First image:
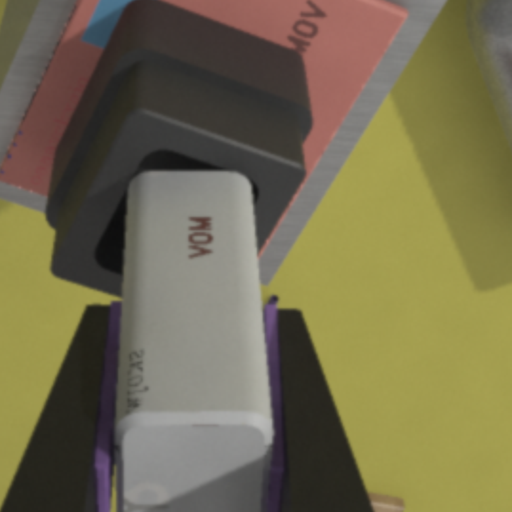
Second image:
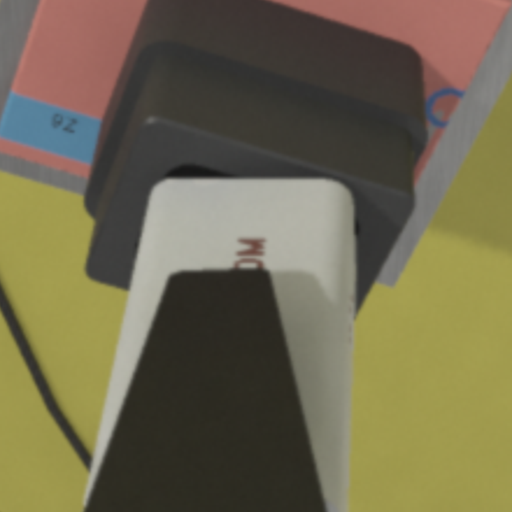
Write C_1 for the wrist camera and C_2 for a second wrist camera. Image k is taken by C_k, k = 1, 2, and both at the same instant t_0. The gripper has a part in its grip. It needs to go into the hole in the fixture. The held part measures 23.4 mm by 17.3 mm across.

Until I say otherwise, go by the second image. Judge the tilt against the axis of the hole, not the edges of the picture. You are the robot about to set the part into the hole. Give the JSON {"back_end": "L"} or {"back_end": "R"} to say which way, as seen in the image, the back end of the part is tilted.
{"back_end": "L"}
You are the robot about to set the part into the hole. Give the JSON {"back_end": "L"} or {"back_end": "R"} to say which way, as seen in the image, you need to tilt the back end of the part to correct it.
{"back_end": "R"}
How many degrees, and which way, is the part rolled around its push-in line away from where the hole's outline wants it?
23° counterclockwise.
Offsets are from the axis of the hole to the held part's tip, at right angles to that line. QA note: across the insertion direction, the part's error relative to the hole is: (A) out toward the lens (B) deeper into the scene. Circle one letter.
A
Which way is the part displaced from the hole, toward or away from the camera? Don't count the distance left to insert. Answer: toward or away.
toward
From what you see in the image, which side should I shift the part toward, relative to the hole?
The left
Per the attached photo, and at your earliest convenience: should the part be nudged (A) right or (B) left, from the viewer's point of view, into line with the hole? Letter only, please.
B
